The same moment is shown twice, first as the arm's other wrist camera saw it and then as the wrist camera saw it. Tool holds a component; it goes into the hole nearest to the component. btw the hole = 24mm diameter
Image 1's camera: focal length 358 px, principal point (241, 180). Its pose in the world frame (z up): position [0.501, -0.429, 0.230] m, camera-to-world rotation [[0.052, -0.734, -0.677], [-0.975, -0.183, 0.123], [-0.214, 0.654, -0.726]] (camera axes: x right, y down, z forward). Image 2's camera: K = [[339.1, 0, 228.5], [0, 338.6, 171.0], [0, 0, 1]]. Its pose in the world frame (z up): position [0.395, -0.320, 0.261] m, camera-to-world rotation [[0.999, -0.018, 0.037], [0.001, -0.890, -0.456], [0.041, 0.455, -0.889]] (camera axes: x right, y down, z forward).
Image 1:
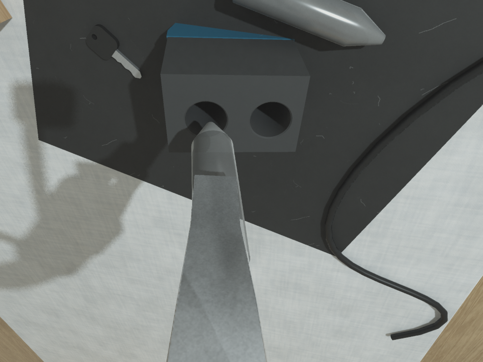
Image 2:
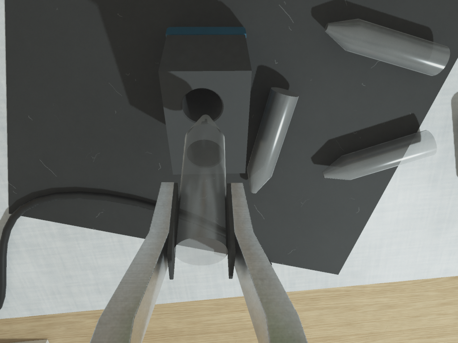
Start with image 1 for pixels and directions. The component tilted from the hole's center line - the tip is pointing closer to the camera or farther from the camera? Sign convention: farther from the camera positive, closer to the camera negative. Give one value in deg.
-0.7

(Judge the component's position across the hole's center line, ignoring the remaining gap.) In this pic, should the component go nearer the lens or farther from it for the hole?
Farther
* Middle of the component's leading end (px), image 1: (210, 125)
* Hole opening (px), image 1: (206, 120)
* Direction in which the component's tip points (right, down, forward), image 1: [-0.11, -0.69, 0.72]
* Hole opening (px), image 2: (202, 106)
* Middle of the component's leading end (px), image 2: (205, 118)
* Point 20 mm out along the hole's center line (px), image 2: (201, 126)
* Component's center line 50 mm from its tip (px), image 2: (203, 181)
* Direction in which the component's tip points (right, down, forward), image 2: [-0.03, -0.72, 0.70]
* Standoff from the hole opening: 8.2 mm
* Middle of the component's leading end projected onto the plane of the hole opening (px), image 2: (205, 110)
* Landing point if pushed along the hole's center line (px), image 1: (210, 117)

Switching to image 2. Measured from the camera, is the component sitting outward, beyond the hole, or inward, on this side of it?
Outward

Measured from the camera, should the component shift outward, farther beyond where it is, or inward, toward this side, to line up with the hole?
Inward
